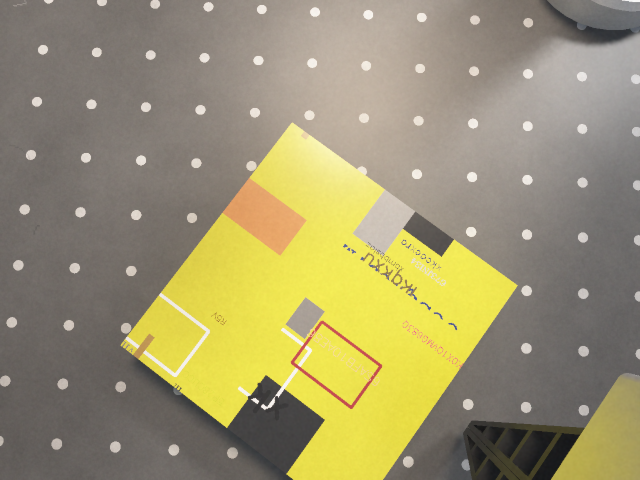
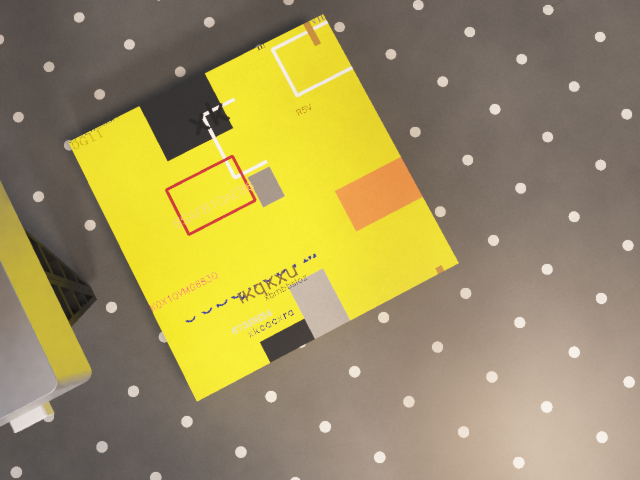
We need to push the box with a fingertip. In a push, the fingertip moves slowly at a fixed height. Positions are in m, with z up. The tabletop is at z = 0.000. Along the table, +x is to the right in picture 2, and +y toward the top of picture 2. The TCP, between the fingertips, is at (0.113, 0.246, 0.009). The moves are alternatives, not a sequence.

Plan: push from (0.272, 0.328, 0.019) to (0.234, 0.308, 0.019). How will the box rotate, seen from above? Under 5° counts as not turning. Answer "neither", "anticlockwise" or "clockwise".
neither

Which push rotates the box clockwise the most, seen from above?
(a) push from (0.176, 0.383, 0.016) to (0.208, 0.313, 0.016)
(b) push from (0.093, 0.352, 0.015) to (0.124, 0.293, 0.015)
(a)

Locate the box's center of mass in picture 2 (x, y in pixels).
(264, 206)

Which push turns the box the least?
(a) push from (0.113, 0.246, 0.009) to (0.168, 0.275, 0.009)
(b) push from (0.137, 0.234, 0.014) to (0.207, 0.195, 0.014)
(a)

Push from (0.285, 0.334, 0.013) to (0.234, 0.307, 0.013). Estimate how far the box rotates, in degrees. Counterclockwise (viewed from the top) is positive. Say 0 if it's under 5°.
0

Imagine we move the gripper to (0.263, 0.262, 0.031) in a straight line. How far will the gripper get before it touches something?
About 0.024 m
